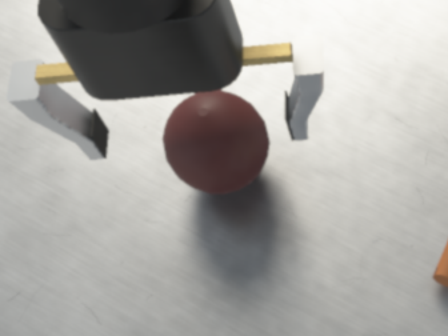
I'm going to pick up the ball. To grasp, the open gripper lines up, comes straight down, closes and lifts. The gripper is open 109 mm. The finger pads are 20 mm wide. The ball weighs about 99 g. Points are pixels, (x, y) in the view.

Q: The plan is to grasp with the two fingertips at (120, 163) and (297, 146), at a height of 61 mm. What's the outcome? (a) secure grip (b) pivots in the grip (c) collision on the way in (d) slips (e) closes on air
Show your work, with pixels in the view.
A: Way in: clear.
The fingers overlap it by 2 mm from their tips.
They meet a corner or a slope.
That's too steep for friction to hold.
Answer: d
